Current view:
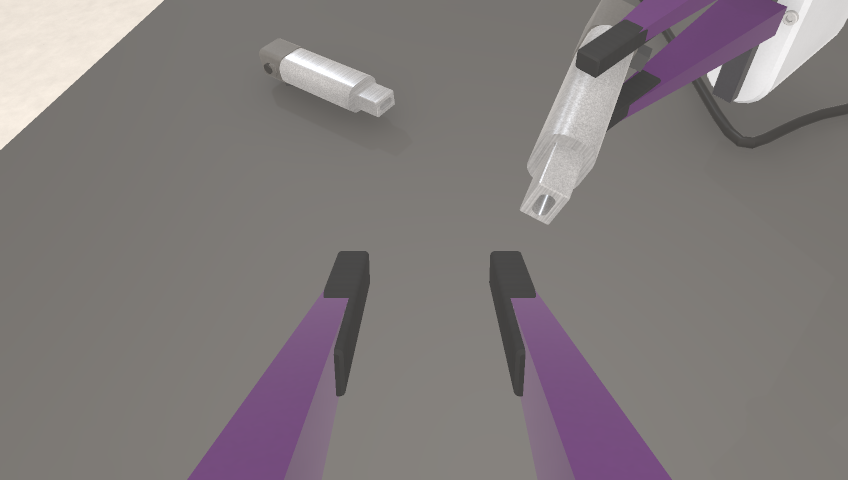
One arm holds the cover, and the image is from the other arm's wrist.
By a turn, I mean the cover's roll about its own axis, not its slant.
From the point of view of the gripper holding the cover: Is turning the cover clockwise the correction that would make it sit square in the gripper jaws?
yes
